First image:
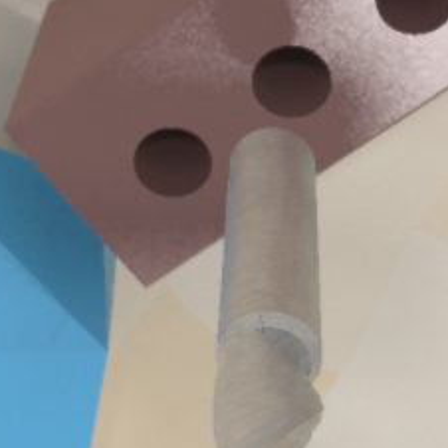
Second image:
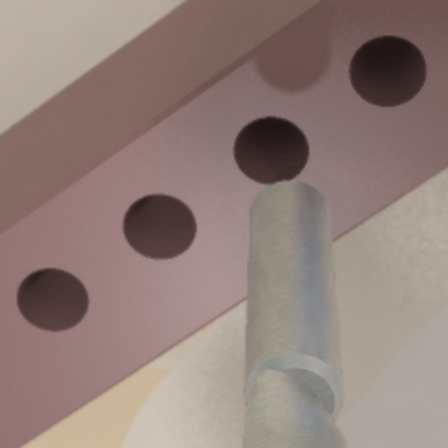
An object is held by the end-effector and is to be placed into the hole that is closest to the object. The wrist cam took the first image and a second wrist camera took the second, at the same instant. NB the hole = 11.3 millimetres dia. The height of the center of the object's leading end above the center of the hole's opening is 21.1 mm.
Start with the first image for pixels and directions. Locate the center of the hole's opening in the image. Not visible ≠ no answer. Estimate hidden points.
[291, 81]
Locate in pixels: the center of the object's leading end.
[272, 162]
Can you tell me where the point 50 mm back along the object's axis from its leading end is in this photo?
[268, 412]
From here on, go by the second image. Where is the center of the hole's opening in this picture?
[271, 151]
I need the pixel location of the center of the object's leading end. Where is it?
[289, 213]
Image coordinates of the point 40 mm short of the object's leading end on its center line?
[294, 390]
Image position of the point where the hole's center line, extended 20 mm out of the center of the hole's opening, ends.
[270, 216]
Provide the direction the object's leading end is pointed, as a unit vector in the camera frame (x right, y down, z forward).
[0.02, -0.32, 0.95]
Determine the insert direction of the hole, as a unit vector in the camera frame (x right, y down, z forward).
[0.03, -0.32, 0.95]
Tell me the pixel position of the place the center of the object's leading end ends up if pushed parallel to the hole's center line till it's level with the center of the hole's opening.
[289, 144]
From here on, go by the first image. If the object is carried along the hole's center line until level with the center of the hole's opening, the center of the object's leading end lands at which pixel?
[272, 89]
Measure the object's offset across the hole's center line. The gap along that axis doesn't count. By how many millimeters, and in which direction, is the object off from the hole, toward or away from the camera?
1.1 mm away from the camera
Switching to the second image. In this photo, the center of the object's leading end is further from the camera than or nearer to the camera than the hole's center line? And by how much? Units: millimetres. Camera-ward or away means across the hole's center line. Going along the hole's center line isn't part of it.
nearer, 1.1 mm
